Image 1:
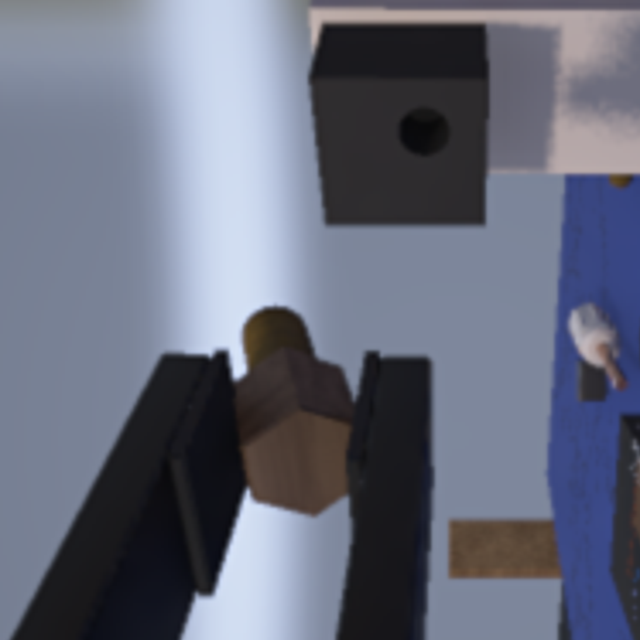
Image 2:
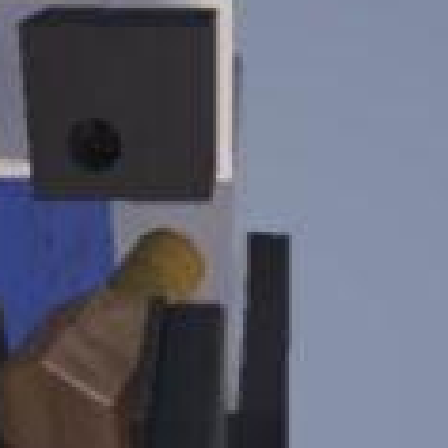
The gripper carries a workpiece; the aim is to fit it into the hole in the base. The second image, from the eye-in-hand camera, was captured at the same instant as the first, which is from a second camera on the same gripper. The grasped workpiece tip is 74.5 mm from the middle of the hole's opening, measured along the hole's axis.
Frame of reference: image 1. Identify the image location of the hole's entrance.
[424, 132]

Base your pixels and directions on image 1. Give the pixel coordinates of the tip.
[274, 335]

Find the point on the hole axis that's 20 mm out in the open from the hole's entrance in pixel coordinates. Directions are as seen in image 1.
[422, 176]

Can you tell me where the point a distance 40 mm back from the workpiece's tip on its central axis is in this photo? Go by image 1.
[307, 463]

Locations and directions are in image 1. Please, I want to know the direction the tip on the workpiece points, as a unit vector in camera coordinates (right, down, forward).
[-0.27, -0.53, 0.81]

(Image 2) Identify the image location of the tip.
[169, 261]

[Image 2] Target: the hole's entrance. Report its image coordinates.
[94, 145]

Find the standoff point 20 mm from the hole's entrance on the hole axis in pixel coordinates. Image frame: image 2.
[77, 168]

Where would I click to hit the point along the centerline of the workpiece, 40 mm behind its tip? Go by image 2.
[55, 421]

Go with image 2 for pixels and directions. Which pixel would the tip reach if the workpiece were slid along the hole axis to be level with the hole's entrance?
[204, 148]

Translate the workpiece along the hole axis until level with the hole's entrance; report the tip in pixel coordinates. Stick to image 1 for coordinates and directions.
[318, 130]

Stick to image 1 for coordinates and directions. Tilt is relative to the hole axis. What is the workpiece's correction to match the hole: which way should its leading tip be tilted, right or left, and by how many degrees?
Right, 12.9 degrees

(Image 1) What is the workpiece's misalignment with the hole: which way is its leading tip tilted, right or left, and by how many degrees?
Left, 12.9 degrees

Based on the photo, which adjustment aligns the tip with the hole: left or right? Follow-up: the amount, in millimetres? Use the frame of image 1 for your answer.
right, 23.7 mm

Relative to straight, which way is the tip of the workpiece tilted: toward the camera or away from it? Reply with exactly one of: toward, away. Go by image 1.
away

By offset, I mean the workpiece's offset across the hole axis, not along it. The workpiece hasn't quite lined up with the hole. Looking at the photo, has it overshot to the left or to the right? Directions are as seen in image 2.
It has overshot to the right.

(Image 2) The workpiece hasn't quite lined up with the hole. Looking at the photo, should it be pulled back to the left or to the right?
It should be pulled back to the left.
